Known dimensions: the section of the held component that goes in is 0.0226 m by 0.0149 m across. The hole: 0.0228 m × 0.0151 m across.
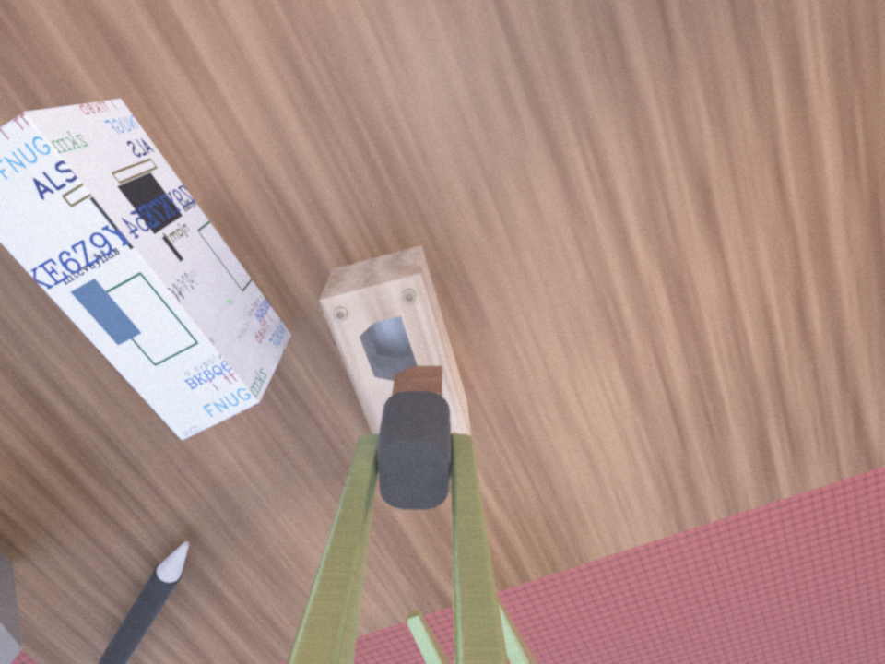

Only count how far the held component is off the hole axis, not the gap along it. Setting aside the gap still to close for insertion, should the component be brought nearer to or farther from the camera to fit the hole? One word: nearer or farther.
nearer
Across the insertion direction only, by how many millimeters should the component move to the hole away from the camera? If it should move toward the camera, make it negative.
-8.8 mm
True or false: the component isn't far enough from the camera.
False
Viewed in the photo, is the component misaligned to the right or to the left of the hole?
Right
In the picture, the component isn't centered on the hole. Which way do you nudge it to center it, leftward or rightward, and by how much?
Leftward, 10.7 mm
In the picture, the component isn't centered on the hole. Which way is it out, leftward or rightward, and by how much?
Rightward, 10.7 mm
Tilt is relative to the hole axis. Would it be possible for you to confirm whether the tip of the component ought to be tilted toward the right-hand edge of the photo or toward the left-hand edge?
It ought to be tilted toward the left-hand edge.
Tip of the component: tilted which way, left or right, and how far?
1.7° to the right
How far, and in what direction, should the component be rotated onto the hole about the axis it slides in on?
14.9 degrees counterclockwise
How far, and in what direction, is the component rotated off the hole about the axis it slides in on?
14.9 degrees clockwise
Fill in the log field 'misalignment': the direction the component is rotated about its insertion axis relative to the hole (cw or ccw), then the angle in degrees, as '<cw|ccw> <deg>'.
cw 14.9
